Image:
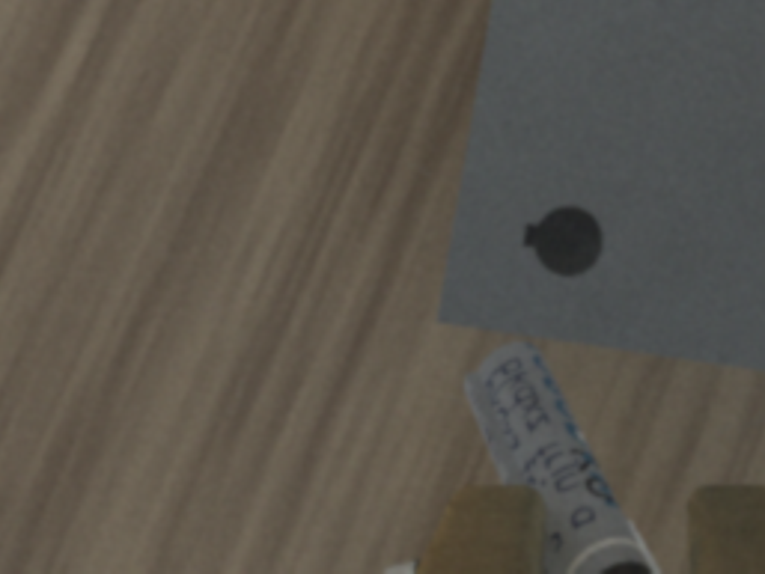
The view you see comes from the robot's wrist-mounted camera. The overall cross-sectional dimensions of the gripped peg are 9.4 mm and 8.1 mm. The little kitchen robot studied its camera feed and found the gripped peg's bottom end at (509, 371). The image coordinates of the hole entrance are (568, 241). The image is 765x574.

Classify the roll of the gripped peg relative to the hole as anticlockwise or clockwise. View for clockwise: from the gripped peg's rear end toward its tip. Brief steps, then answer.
Across its tip, its midline runs from (469, 378) to (548, 363)
Matched to the hole, that would run from (470, 372) to (548, 369)
So it's rolled about 10° anticlockwise
Final answer: Anticlockwise
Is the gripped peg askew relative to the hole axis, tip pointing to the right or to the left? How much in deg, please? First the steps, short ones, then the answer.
Tip at (509, 371)
20 mm back along its center line: (567, 496)
If it were straight, that would be at (509, 439)
The difference has a component of 59.3 px to the right
At about 10.07 px/mm, that's 59.3 / 10.07 = 5.9 mm
Its rear end leans asin(5.9 / 20) = 17° that way, so its tip points to the left
Final answer: 17° left
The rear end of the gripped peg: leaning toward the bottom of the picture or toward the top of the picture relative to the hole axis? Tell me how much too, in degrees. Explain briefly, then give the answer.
Tip at (509, 371)
20 mm back along its center line: (567, 496)
If it were straight, that would be at (509, 439)
The difference has a component of 67.0 px toward the bottom of the picture
At about 10.32 px/mm, that's 67.0 / 10.32 = 6.5 mm
Its rear end leans asin(6.5 / 20) = 19° that way, so its tip points toward the top of the picture
Final answer: 19° down
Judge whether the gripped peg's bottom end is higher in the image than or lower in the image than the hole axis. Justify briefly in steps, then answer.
Tip at (509, 371), hole at (568, 241)
Gap along the axis ≈ 17.4 mm
Pushed straight in, it lands at (510, 325)
Its miss has a component of 82.7 px toward the bottom of the picture
Scale that way ≈ 7.92 px/mm
Offset = 82.7 / 7.92 = 10.4 mm
Final answer: Lower
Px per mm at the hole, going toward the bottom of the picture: 7.9
